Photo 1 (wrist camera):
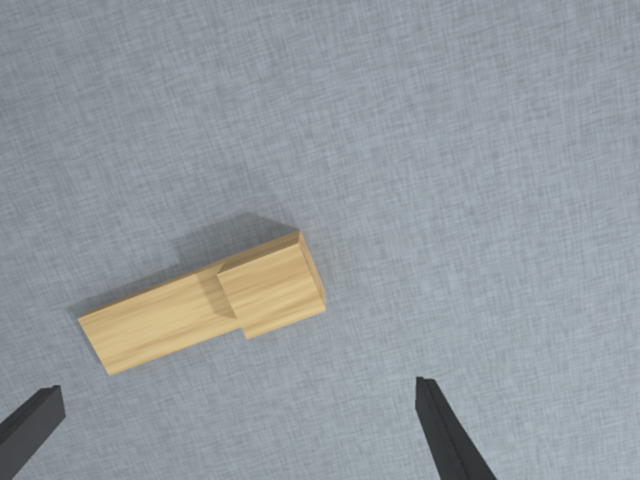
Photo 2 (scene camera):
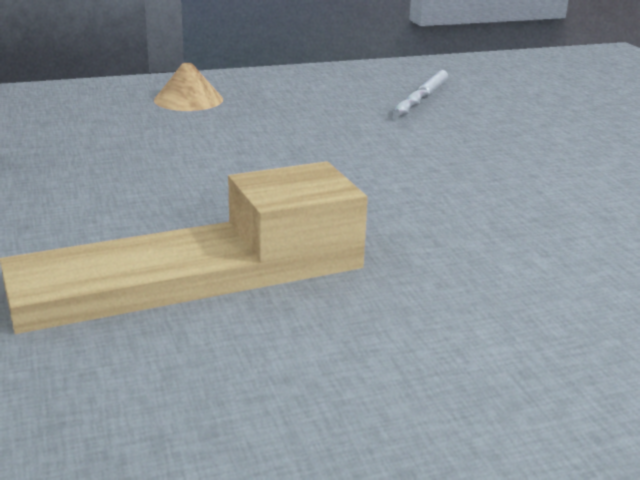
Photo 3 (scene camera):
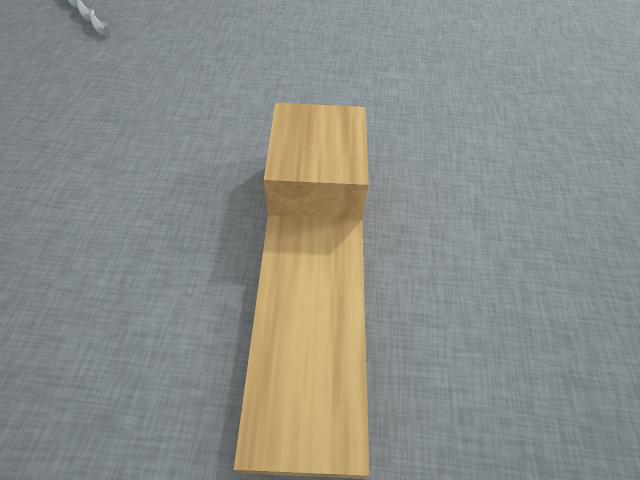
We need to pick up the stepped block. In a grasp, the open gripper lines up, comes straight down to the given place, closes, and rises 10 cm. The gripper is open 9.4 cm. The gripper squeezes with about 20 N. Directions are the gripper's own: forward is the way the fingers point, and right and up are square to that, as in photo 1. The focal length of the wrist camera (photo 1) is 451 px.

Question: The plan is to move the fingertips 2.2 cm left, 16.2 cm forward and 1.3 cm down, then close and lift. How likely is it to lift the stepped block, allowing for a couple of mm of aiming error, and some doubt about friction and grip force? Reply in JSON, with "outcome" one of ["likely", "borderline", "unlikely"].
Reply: {"outcome": "likely"}

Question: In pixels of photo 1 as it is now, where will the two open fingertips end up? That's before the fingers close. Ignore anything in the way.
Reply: (172, 267) and (323, 264)
